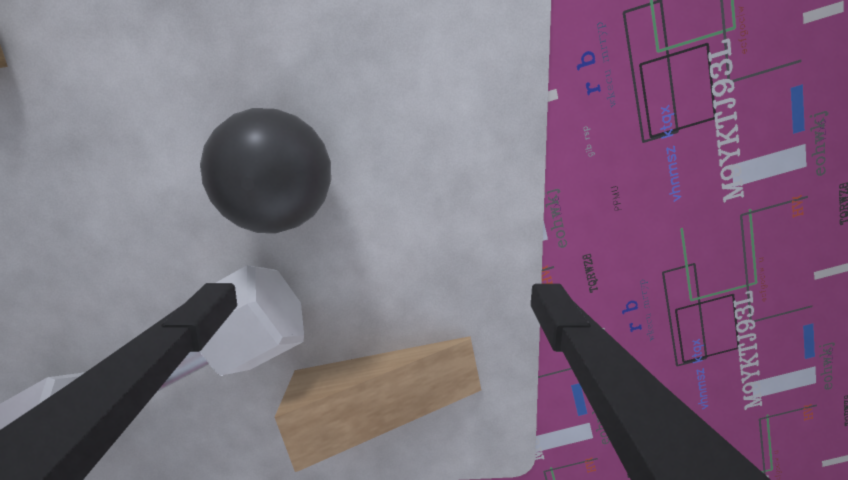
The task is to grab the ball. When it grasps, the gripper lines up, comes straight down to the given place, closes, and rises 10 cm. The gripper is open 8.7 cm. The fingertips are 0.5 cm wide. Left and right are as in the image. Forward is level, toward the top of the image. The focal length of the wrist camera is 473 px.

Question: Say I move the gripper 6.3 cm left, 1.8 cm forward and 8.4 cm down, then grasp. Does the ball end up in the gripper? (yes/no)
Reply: no

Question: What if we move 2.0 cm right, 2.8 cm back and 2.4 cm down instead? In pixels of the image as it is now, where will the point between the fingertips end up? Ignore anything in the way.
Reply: (445, 337)

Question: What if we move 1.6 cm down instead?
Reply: (387, 274)
